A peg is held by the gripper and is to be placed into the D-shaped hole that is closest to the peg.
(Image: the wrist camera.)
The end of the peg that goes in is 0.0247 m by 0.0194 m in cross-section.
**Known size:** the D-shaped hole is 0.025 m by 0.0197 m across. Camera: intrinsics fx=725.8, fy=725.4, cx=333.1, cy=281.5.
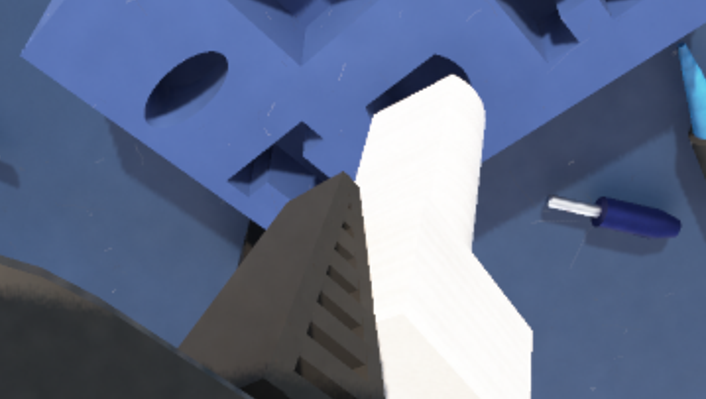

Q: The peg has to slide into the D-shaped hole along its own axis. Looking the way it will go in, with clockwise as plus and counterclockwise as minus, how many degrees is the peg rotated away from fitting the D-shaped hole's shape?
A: +6.5°
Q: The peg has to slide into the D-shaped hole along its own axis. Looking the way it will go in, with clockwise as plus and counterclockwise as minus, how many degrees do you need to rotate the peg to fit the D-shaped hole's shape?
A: -6.5°
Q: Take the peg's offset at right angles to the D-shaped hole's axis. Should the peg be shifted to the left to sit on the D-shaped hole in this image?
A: Yes
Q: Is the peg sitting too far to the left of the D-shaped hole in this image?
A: No
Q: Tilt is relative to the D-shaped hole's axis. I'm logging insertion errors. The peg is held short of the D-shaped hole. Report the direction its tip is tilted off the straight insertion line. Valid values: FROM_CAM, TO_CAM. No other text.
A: FROM_CAM
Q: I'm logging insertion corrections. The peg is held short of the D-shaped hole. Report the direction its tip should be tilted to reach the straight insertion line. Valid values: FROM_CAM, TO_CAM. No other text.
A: TO_CAM
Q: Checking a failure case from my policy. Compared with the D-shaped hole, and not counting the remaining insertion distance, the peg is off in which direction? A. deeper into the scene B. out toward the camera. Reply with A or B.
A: B
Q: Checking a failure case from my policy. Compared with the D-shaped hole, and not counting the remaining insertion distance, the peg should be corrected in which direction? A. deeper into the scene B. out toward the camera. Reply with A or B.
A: A
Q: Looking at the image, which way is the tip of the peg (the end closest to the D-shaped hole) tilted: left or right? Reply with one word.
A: right
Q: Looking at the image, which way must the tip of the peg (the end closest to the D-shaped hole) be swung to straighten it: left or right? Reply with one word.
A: left
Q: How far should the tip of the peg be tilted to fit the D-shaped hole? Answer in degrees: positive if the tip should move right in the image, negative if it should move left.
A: -8.9°
